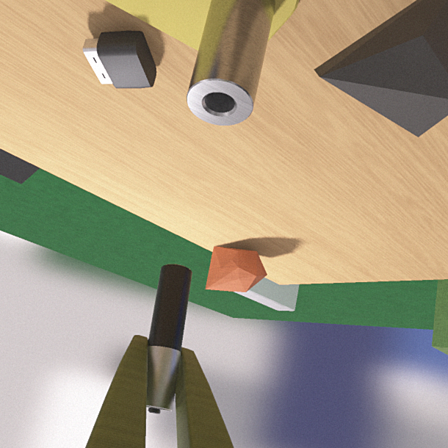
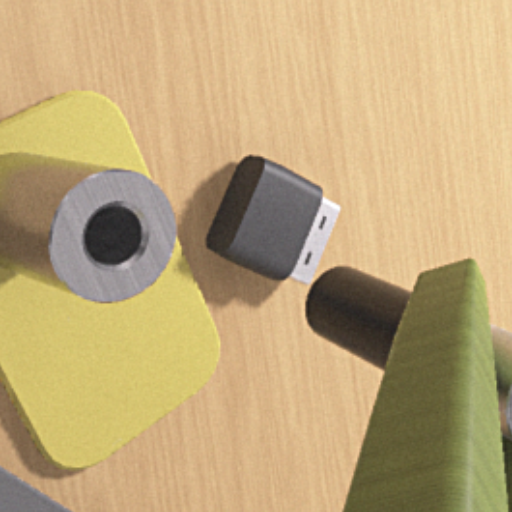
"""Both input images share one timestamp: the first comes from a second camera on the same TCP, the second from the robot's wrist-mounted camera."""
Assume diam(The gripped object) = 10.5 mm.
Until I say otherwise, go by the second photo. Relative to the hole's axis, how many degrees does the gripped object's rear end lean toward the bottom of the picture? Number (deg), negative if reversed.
5

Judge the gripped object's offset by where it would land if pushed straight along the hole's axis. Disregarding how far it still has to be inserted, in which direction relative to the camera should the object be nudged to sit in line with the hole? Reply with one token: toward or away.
toward

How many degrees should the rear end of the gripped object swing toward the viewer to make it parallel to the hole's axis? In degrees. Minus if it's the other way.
-7

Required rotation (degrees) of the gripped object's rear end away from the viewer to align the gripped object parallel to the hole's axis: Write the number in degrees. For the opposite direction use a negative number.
7

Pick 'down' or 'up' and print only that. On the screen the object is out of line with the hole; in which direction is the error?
down

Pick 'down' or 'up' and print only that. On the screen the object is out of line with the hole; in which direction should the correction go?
up

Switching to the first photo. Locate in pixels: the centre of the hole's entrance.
(219, 104)

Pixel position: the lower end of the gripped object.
(176, 269)

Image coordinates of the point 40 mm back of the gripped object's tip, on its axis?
(156, 394)

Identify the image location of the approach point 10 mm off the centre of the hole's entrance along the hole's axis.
(213, 128)

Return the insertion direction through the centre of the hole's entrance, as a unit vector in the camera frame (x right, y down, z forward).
[0.23, -0.95, 0.20]

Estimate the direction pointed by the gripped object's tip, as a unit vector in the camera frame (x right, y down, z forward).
[0.16, -0.93, 0.33]

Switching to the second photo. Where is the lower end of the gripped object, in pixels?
(337, 302)

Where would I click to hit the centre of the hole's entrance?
(116, 236)

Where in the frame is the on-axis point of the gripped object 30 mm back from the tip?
(466, 363)

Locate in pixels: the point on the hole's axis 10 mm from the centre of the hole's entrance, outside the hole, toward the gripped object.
(143, 243)

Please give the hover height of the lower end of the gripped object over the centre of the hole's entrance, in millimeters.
63.7 mm

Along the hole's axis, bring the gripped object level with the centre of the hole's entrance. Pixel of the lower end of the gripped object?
(119, 241)

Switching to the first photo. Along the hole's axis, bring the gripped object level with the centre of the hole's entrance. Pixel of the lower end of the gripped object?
(216, 103)
